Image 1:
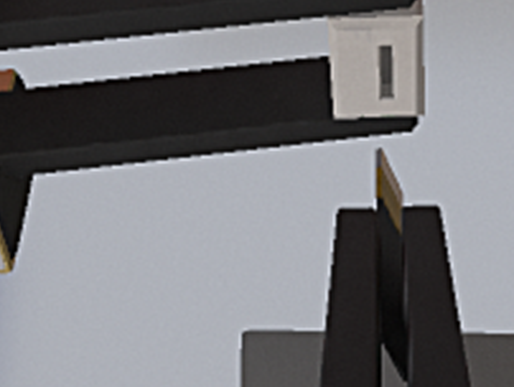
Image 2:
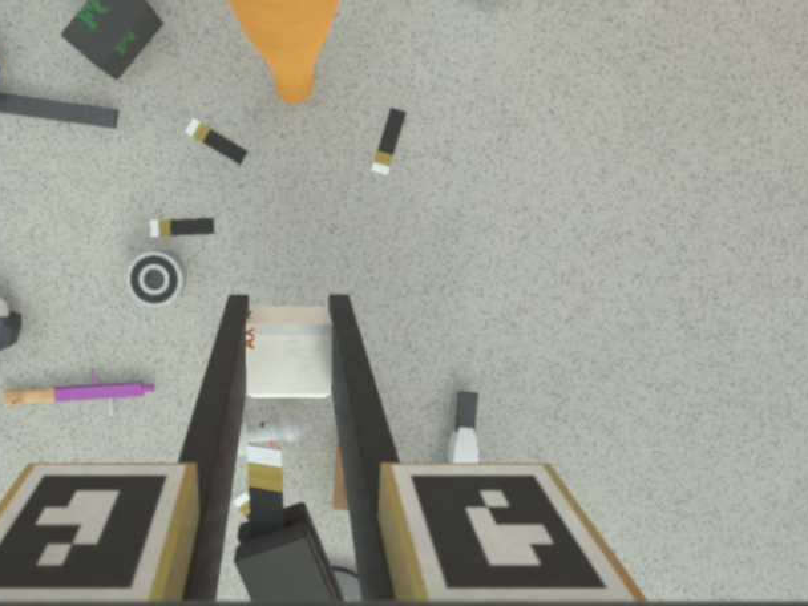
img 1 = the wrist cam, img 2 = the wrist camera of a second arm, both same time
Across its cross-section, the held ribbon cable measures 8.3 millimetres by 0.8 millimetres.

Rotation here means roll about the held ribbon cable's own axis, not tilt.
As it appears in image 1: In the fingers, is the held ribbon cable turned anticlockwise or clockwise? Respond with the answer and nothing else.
Anticlockwise

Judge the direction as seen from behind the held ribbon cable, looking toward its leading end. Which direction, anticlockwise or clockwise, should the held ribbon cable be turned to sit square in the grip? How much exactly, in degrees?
Clockwise, 19°

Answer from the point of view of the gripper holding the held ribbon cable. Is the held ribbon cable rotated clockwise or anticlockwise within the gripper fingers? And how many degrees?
Anticlockwise, 19°
